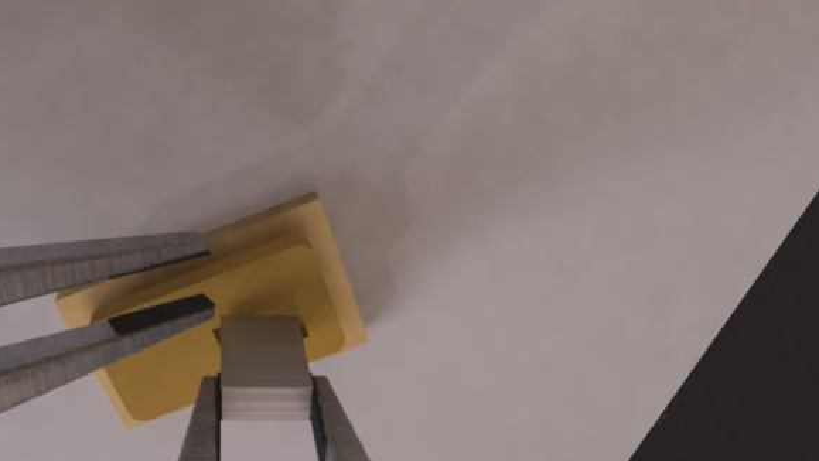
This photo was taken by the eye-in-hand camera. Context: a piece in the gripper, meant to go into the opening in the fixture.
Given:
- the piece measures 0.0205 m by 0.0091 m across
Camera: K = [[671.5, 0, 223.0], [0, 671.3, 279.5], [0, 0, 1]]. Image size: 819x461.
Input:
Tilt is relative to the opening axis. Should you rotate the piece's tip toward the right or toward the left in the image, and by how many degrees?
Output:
Toward the left, 3°

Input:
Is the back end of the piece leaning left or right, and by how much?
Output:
Left, 3°

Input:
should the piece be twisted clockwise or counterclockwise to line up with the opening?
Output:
counterclockwise

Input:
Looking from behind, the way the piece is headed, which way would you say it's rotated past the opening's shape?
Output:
Clockwise.

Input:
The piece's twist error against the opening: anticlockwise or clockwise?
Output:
The twist error is clockwise.

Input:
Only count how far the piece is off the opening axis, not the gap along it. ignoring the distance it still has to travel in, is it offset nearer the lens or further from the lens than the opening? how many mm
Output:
nearer the lens, 2.1 mm
